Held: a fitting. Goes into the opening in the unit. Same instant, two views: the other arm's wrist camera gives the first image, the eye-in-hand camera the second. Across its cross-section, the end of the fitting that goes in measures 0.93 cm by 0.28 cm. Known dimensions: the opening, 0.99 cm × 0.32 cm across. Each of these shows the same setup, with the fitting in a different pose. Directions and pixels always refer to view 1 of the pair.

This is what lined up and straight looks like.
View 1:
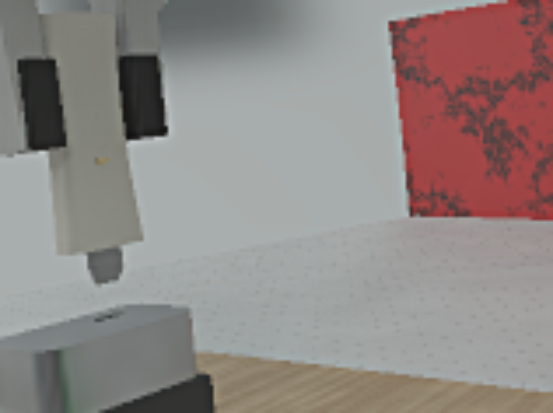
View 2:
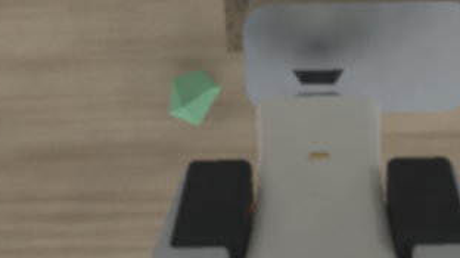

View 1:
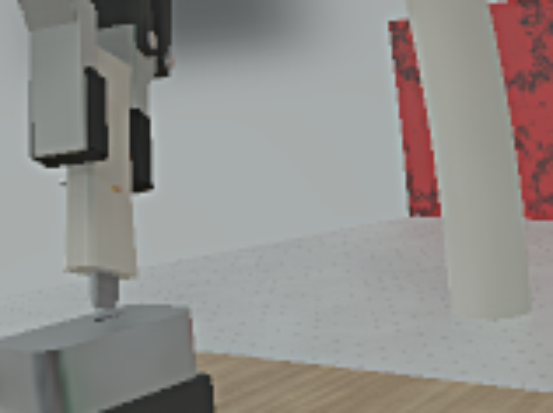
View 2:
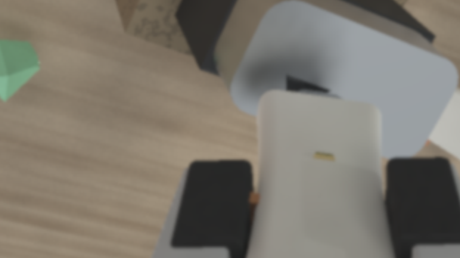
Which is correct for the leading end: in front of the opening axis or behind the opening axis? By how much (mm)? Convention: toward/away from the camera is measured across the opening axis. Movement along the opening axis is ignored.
In front, 1.5 mm
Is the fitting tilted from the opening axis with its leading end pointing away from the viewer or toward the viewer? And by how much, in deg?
Toward, 17°
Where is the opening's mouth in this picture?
(109, 316)

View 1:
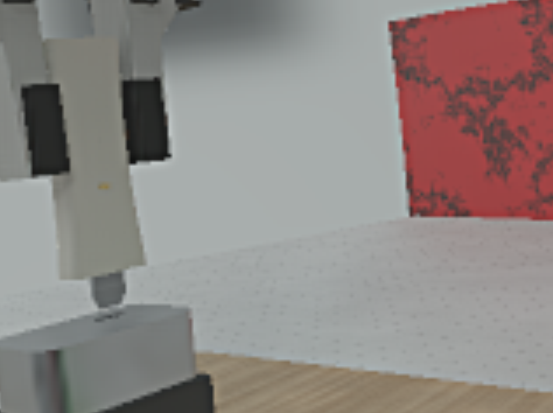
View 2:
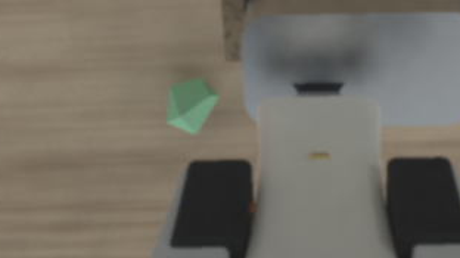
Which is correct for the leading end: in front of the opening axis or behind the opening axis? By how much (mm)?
Behind, 0.1 mm
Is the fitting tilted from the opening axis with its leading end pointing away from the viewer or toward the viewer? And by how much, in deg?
0°
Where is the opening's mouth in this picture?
(109, 316)
